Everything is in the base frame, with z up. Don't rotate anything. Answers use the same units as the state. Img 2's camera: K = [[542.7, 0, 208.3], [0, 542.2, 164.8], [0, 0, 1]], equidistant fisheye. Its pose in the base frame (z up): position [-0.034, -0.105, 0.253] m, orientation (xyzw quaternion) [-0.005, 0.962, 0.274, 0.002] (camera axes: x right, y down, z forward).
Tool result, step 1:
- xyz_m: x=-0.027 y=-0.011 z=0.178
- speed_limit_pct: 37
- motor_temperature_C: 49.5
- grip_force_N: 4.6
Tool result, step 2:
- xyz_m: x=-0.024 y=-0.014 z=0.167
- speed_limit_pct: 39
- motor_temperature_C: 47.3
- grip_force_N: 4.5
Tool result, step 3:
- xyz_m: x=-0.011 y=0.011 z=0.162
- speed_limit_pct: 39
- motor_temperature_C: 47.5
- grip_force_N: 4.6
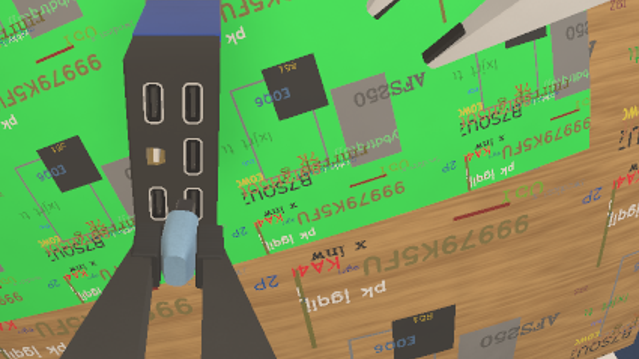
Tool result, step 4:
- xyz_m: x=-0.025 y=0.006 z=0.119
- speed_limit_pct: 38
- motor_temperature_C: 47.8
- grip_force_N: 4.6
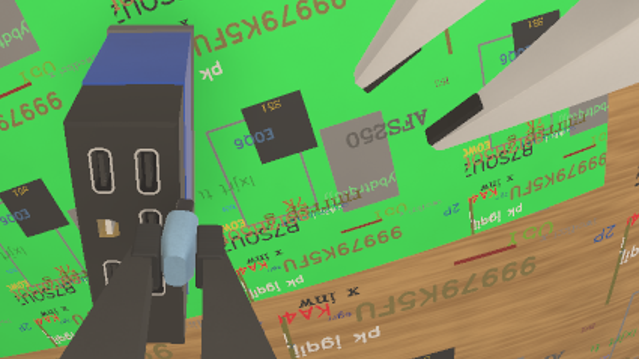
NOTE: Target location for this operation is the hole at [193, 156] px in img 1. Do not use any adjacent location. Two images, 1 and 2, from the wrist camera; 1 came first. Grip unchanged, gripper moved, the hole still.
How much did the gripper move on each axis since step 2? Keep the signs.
x=-0.001 y=0.020 z=-0.048
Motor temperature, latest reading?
47.8 C
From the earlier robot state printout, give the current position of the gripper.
x=-0.025 y=0.006 z=0.119
